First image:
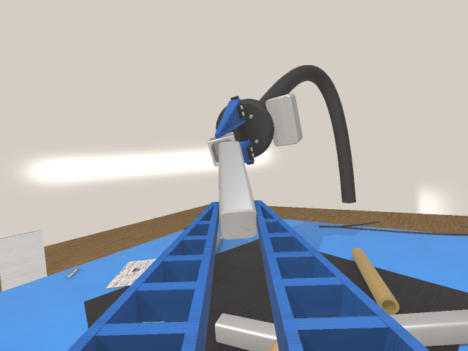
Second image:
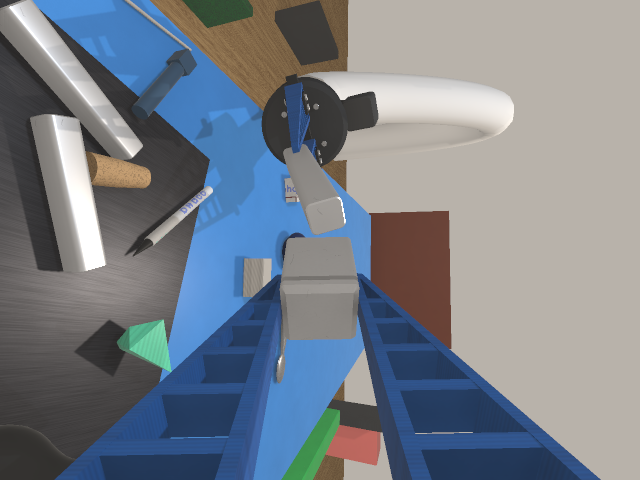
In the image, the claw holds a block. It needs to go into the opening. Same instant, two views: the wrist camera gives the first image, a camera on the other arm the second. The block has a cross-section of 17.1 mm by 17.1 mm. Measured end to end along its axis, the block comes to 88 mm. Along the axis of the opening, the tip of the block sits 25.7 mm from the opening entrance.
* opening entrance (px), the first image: (223, 151)
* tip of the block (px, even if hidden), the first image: (229, 151)
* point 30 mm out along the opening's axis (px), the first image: (222, 159)
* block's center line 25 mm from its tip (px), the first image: (231, 165)
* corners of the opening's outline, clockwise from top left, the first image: (210, 143), (231, 138), (236, 159), (216, 164)
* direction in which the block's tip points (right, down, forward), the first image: [-0.06, -0.47, 0.88]
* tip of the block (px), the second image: (326, 217)
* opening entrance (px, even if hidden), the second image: (319, 262)
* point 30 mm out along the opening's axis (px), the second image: (318, 225)
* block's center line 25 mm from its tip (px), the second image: (315, 194)
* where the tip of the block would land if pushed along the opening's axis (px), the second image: (328, 248)
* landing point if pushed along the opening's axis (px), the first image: (230, 145)
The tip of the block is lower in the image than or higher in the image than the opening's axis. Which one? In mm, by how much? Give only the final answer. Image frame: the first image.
5.4 mm higher
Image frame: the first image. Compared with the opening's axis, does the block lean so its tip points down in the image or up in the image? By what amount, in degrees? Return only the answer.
11 degrees up
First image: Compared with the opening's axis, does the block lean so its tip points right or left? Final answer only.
left
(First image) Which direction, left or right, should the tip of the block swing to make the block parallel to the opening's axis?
right
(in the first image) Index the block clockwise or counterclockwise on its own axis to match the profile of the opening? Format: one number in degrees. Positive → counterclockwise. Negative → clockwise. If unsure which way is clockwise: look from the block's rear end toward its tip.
11
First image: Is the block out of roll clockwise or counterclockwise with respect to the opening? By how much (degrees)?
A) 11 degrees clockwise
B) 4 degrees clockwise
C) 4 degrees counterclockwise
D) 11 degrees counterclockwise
A
